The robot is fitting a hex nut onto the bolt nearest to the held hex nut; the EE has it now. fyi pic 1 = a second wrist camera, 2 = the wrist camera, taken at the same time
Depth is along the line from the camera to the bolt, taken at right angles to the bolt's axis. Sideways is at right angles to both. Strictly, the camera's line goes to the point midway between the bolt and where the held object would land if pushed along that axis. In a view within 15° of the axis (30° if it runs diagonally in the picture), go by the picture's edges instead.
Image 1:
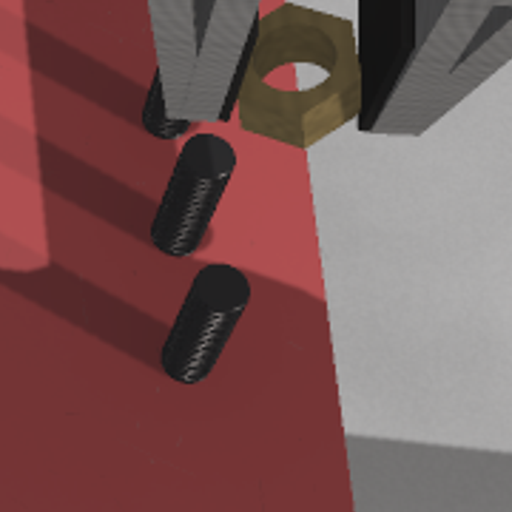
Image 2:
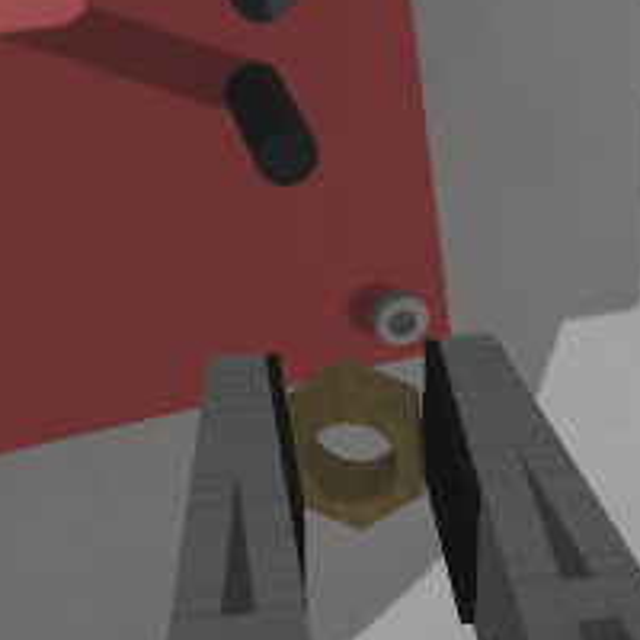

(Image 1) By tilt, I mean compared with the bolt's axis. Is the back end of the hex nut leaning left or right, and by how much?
Left, 17°
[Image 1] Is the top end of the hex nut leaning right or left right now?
Left
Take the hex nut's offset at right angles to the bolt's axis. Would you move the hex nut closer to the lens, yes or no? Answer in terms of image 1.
No
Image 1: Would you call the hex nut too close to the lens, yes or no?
Yes
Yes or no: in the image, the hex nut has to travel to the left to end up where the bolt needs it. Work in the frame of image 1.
No
